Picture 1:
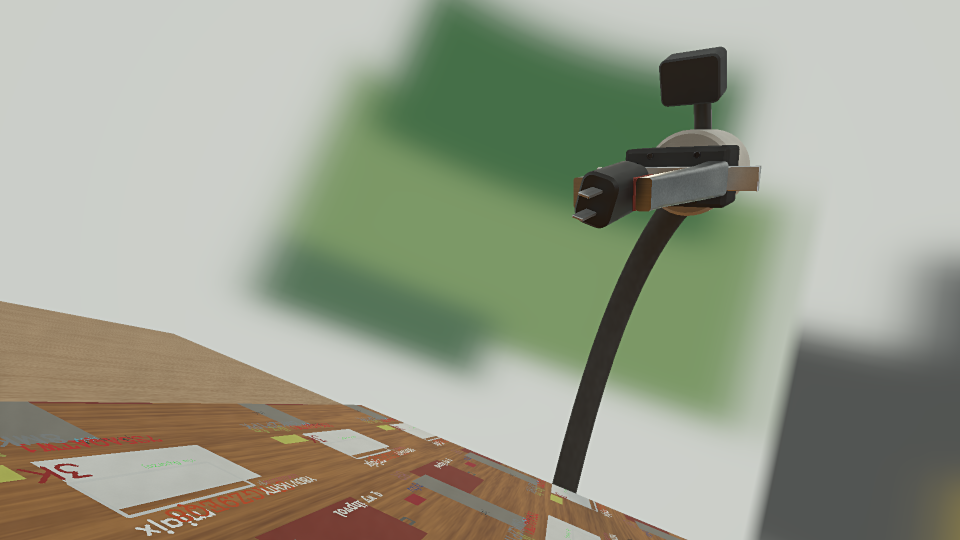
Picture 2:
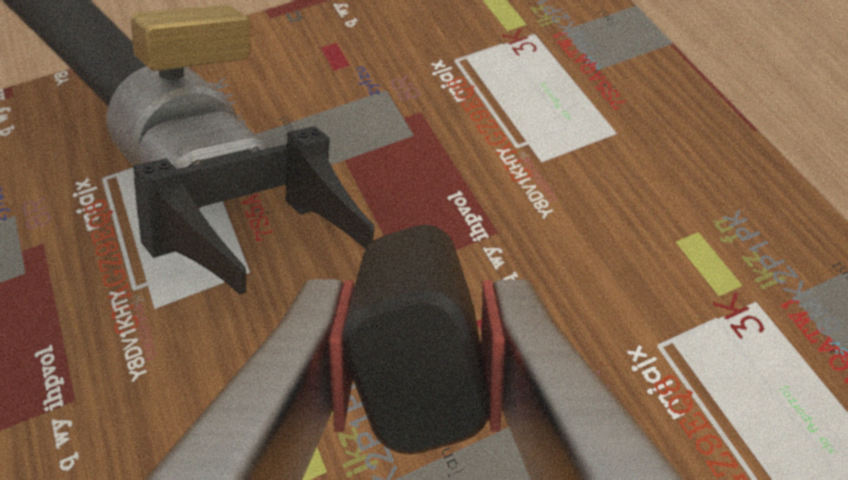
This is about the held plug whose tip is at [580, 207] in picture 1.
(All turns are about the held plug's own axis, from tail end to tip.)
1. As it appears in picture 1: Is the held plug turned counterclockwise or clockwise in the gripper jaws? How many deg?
clockwise, 17.6 deg
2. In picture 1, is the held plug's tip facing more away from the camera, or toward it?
toward
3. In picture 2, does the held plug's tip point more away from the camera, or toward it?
away
